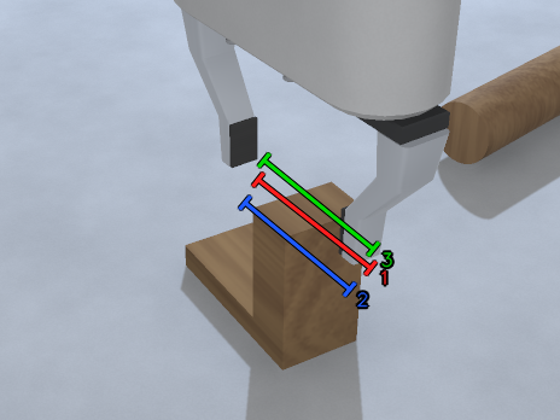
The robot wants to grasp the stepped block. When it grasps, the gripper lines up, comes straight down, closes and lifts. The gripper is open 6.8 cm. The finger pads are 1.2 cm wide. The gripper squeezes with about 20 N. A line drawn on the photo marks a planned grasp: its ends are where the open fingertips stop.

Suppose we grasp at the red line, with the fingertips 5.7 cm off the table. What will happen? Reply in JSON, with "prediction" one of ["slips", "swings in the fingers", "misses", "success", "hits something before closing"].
{"prediction": "success"}
